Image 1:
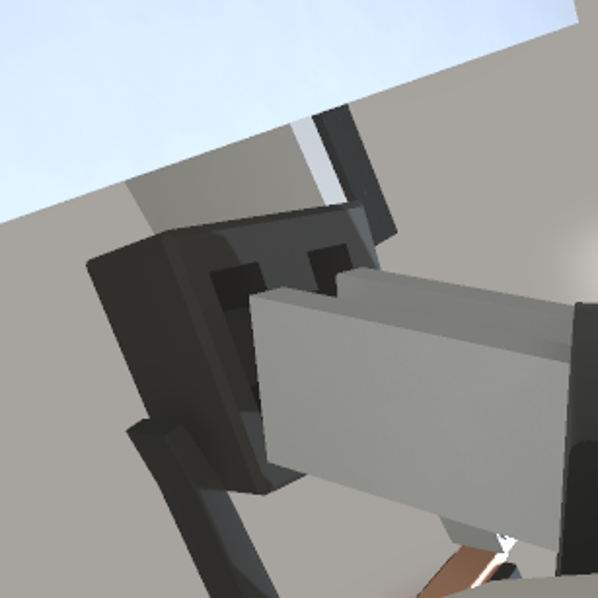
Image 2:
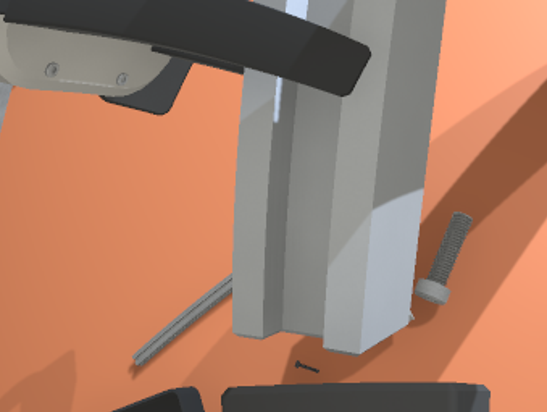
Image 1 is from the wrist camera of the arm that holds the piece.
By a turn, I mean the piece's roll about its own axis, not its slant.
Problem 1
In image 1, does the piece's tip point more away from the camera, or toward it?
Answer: Away
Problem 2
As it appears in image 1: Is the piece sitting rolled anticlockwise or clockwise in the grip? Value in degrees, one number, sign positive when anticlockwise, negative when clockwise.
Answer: -5
